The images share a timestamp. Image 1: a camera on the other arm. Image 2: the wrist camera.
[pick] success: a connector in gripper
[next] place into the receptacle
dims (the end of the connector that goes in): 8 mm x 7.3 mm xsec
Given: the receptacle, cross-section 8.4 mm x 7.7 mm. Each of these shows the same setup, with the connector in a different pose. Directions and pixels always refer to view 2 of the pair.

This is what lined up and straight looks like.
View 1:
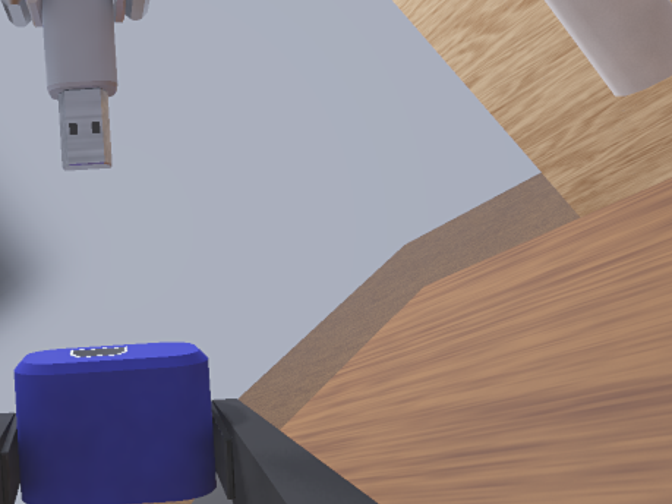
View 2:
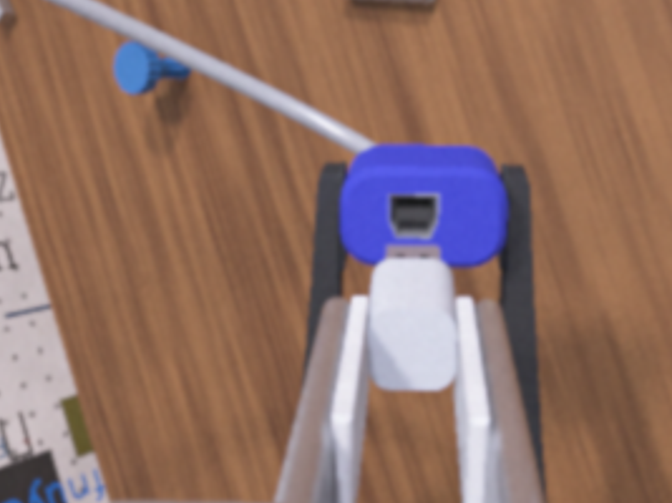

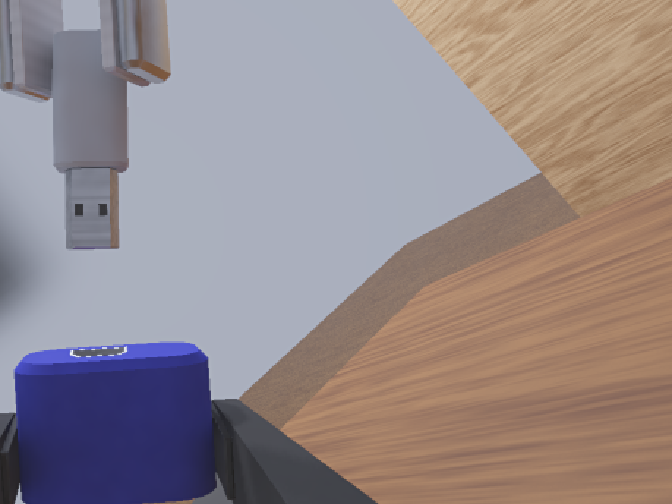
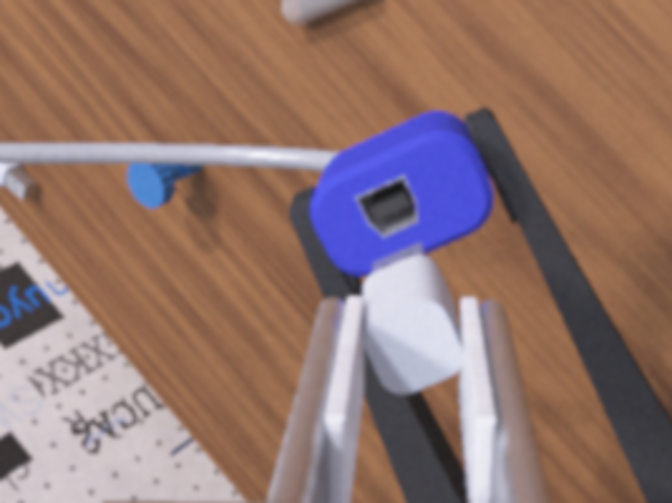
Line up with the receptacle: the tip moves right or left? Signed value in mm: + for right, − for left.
-3.2
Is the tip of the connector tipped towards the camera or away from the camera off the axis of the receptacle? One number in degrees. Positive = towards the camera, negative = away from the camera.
-2
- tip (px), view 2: [406, 272]
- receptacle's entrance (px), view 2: [390, 208]

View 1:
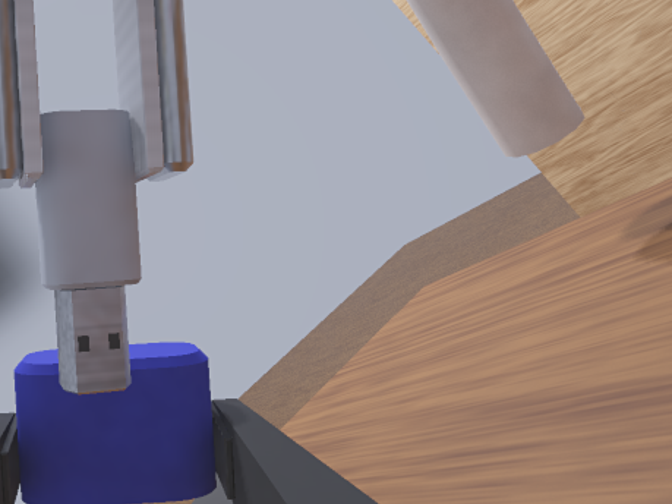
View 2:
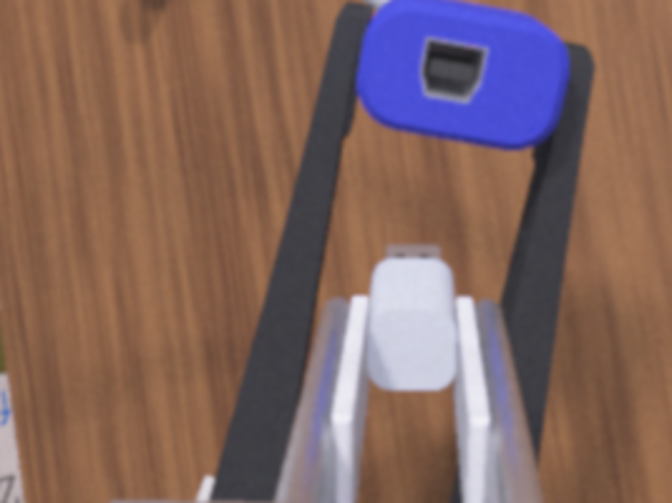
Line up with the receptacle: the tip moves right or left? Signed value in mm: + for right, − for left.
5.4
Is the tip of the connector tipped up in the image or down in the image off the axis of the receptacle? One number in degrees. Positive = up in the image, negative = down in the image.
0
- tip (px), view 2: [412, 267]
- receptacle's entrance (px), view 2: [451, 71]

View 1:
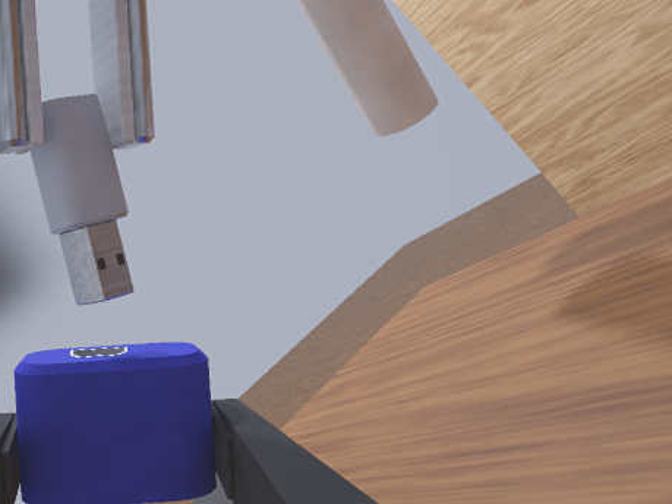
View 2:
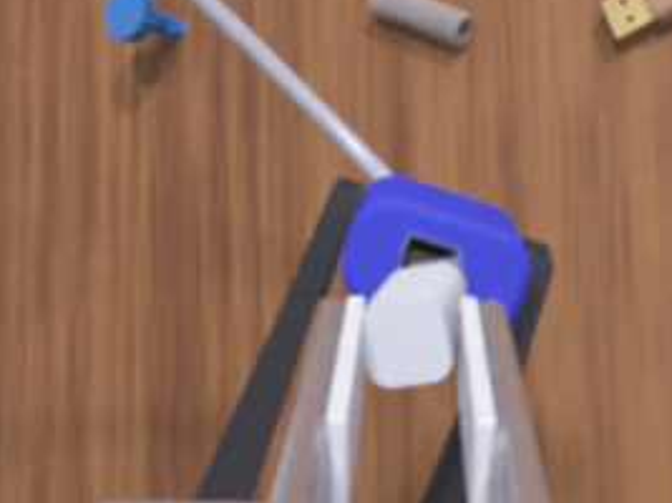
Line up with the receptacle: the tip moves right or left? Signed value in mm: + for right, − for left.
-1.9
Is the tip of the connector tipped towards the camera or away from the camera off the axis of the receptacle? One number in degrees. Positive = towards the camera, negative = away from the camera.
-4
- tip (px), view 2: [441, 283]
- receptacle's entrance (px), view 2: [426, 264]

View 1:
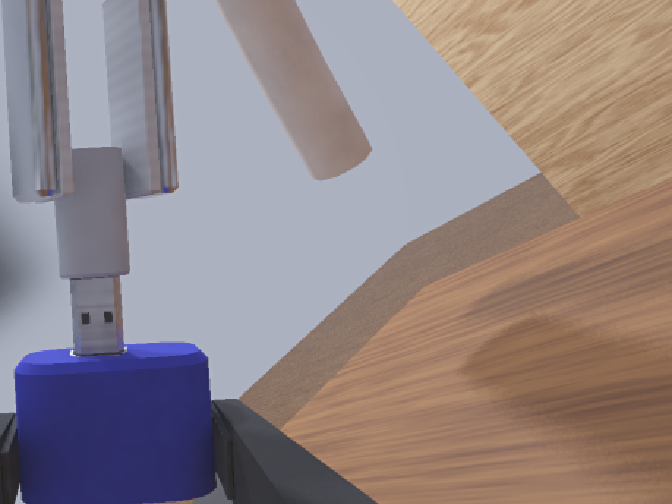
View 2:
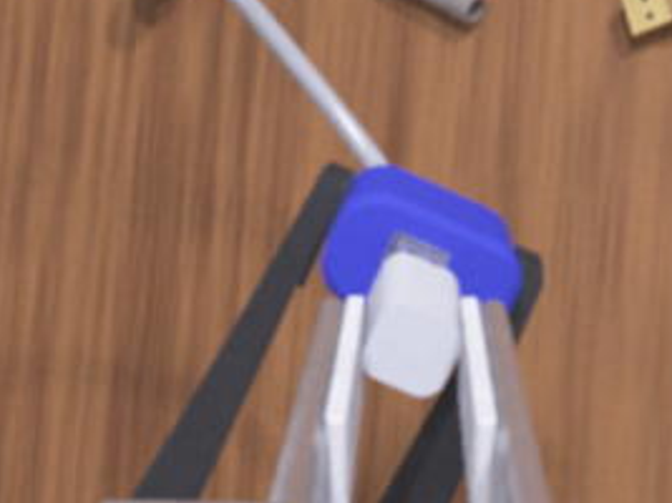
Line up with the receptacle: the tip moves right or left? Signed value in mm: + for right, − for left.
-0.1
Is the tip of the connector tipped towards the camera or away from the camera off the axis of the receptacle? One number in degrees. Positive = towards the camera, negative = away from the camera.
0
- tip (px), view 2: [412, 267]
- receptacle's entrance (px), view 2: [412, 266]
